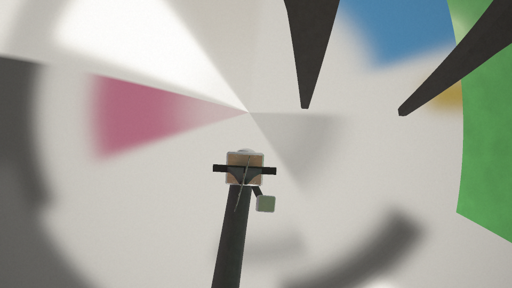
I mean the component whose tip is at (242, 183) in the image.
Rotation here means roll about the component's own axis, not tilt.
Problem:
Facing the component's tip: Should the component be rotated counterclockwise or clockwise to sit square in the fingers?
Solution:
counterclockwise
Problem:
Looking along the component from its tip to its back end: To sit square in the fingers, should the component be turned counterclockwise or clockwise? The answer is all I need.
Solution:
counterclockwise
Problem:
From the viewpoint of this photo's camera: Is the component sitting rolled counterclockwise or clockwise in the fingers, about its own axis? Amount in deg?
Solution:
clockwise, 12.3°
